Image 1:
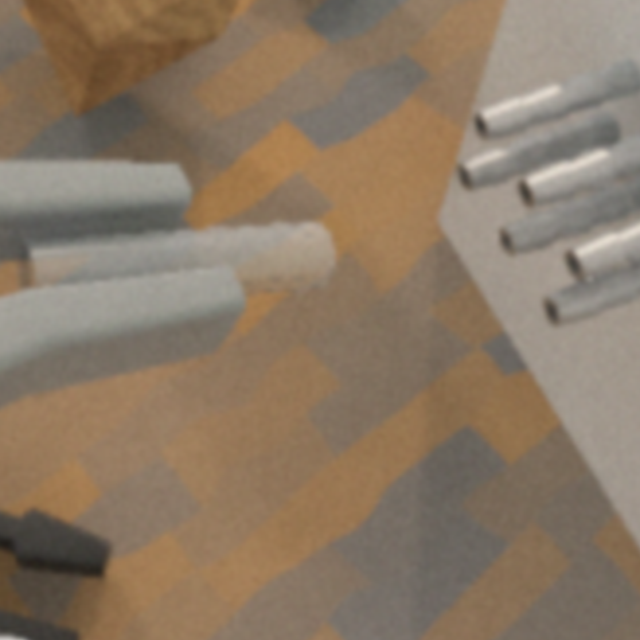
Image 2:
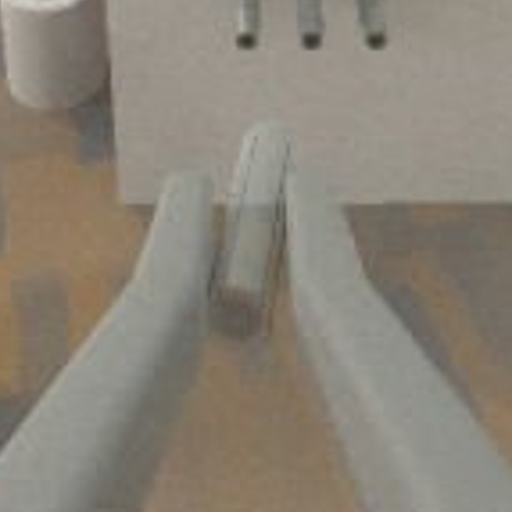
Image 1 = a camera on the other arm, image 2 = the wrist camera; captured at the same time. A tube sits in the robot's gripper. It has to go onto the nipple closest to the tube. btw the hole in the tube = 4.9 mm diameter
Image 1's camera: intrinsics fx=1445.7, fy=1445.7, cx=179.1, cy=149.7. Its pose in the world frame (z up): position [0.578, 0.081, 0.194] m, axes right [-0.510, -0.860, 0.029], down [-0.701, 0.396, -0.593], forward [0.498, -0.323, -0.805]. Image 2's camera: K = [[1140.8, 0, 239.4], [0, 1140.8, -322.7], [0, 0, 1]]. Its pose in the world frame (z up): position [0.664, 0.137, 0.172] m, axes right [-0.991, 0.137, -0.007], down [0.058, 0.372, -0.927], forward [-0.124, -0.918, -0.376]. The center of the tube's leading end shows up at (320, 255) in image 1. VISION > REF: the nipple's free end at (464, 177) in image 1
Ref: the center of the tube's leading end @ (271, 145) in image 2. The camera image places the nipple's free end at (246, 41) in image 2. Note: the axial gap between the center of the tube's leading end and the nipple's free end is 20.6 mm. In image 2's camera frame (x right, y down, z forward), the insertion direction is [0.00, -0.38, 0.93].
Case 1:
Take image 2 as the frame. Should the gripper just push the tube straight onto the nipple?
Not yet. Tilt the tube's tail end 7° right and 15° away from the camera, pivoting on its leading end. Shift the tube 3.3 mm left. Then slide it straight on.
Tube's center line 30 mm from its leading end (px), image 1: (70, 273)
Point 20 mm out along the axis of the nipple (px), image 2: (247, 139)
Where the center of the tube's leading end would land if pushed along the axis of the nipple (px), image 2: (268, 43)
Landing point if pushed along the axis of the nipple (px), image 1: (477, 200)
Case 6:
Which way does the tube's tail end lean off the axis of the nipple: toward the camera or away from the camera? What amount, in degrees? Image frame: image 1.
Toward, 10°
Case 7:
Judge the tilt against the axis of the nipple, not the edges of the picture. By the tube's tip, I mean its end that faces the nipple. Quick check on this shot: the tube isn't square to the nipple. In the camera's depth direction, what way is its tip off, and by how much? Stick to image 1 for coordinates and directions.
Away from the camera, 10°
